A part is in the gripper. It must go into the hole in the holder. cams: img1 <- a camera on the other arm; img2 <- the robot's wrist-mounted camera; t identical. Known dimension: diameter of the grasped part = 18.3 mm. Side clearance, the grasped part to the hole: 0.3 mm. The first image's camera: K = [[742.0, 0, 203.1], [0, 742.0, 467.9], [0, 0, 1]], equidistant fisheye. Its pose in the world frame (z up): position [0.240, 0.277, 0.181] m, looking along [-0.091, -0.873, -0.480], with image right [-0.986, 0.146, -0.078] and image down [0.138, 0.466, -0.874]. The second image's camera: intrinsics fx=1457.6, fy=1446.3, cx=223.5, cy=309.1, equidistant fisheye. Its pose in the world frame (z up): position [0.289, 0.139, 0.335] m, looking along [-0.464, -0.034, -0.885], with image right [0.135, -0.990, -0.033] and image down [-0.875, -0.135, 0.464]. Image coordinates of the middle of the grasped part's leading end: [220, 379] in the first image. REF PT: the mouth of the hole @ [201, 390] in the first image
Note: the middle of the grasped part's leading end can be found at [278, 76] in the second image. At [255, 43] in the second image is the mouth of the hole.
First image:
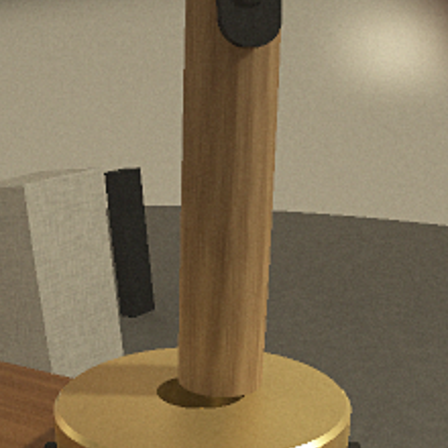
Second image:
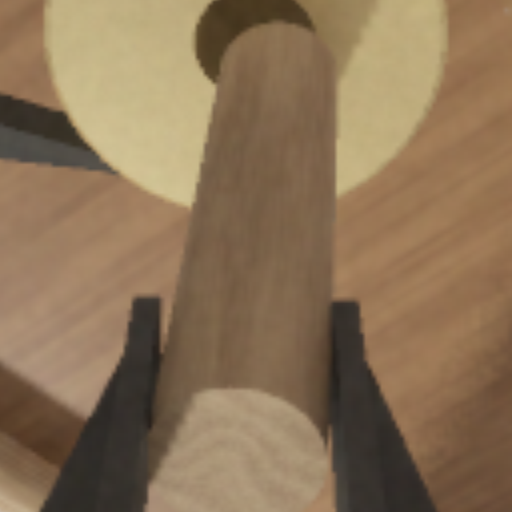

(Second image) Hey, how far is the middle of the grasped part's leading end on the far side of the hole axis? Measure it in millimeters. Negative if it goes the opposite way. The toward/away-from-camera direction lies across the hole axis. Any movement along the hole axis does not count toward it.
5.2
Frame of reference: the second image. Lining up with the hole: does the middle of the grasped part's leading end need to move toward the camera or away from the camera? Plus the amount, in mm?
Toward, 5.2 mm
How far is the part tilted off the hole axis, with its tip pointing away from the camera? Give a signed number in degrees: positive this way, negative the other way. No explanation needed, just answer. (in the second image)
-1
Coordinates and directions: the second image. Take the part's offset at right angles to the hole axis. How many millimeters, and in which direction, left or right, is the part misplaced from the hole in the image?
4.0 mm, right
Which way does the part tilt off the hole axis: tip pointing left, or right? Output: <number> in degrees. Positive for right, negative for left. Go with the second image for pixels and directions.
1
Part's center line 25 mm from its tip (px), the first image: [224, 268]
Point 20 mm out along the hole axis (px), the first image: [201, 299]
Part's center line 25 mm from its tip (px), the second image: [270, 148]
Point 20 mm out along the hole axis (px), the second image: [250, 94]
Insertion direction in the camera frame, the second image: [0.05, -0.53, 0.85]
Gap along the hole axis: 0.5 mm
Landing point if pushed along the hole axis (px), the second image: [279, 75]
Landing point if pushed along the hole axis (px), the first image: [220, 381]
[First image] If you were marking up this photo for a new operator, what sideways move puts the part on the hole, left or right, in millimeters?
Left, 4.1 mm
